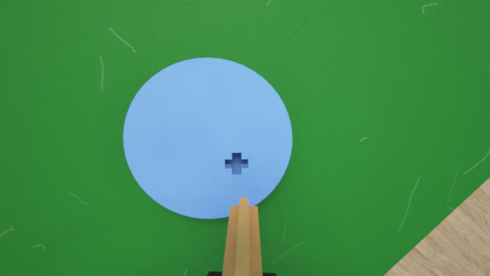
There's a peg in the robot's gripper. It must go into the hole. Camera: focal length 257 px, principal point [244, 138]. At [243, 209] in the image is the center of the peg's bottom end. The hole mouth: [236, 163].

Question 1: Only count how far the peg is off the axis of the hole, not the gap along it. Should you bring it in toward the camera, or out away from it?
In toward the camera
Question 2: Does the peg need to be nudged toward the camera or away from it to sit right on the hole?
Toward it
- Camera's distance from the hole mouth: 14.3 cm
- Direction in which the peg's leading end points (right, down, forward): [0.01, -0.28, 0.96]
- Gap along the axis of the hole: 35.9 mm
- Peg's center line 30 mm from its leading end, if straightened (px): [252, 260]
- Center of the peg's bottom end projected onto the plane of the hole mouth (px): [238, 175]
